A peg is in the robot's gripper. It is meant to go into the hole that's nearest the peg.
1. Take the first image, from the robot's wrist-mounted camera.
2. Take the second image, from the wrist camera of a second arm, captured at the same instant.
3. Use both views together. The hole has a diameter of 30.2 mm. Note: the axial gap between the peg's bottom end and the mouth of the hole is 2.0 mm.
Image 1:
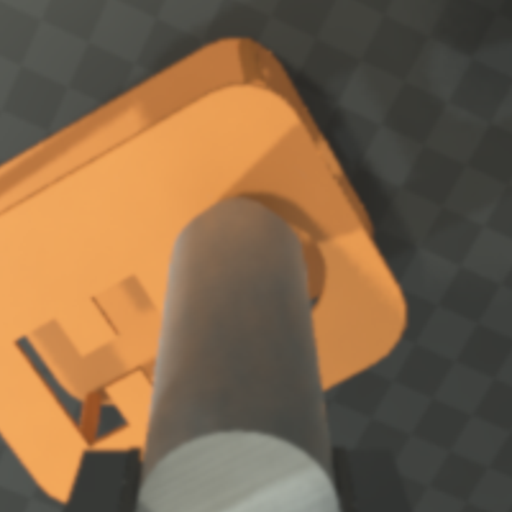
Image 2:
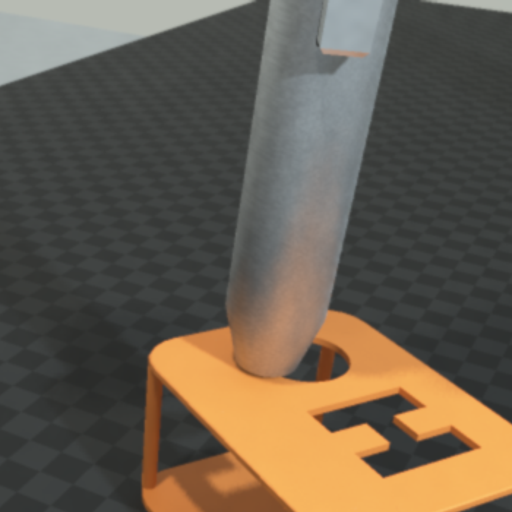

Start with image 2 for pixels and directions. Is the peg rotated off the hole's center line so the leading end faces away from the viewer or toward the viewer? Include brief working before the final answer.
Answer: If it were straight, the peg would be seen about 61° from end-on
It's seen about 59° from end-on
Its tail end leans 61 - 59 = 2° toward the viewer, so its leading end points away from the viewer
Answer: away
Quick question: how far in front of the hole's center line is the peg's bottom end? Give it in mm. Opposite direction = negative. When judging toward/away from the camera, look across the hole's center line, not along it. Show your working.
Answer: Image 2: leading end at [266, 359], hole at [302, 357]
Image 1: leading end at [237, 234], hole at [264, 278]
Let g be the gap along the axis, d the offset away from image 2's camera, and s the offset to the right in image 2
s ≈ -10.9 mm
In image 2 it looks -2.4 mm out along the axis: 0.88 g + 0.48 d + 0.01 s = -2.4
In image 1 it looks -4.8 mm across the axis (right is positive): 0.96 d - 0.29 s = -4.8
Solving: g = 1.9 mm, d = -8.3 mm
Answer: 8.3
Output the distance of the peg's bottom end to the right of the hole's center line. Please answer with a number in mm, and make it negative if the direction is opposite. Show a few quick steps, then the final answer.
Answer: Leading end at [266, 359], hole at [302, 357]
Gap along the axis ≈ 2.0 mm
Pushed straight in, it lands at [265, 365]
Its miss has a component of 35.5 px to the left
Scale that way ≈ 3.24 px/mm
Offset = 35.5 / 3.24 = 11.0 mm
Answer: -11.0
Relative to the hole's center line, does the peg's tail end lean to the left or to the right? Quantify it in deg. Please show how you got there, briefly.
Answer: Leading end at [266, 359]
50 mm back along its center line: [294, 205]
If it were straight, that would be at [288, 202]
The difference has a component of 7.3 px to the right
At about 3.66 px/mm, that's 7.3 / 3.66 = 2.0 mm
Its tail end leans asin(2.0 / 50) = 2° that way, so its leading end points to the left
Answer: right, 2°
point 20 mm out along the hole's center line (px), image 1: [270, 313]
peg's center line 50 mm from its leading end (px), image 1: [237, 334]
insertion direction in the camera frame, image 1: [-0.04, -0.32, 0.95]
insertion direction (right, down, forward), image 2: [-0.05, 0.82, 0.57]
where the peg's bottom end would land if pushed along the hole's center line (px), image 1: [237, 231]
